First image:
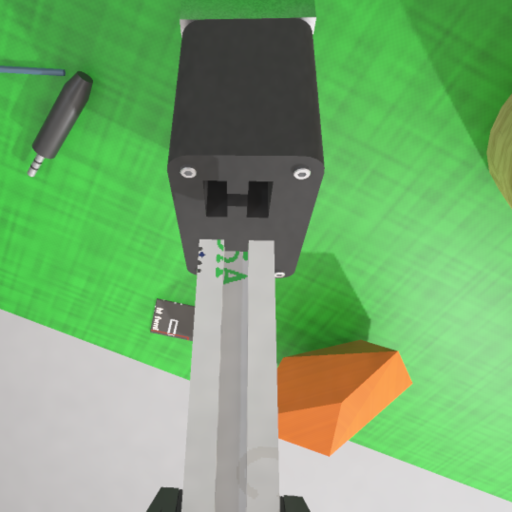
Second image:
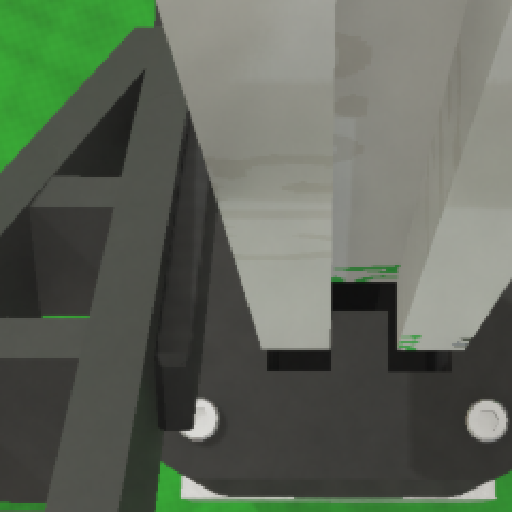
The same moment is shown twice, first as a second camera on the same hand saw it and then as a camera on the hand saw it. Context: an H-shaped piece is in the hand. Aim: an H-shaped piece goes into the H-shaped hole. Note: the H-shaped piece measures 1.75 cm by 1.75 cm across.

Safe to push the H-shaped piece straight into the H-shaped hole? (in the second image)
Yes. It's lined up and straight, so slide it straight in.
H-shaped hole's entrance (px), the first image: (237, 200)
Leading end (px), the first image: (236, 256)
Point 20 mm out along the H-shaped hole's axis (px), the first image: (235, 267)
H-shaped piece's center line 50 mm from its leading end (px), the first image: (231, 480)
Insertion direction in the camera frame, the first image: [0.06, -0.88, 0.47]
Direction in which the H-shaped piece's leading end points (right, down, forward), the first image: [0.06, -0.88, 0.47]
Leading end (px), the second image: (363, 249)
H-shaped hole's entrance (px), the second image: (359, 279)
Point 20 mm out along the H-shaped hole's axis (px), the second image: (364, 242)
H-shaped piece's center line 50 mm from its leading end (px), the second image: (381, 96)
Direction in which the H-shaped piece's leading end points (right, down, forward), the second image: [-0.01, 0.25, 0.97]
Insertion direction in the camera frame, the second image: [-0.01, 0.25, 0.97]
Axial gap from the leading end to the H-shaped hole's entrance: 17.0 mm
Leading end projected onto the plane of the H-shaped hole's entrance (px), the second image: (359, 280)
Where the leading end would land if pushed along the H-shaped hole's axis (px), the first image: (237, 200)
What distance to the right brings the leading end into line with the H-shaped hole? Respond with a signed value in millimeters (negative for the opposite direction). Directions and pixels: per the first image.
0.0
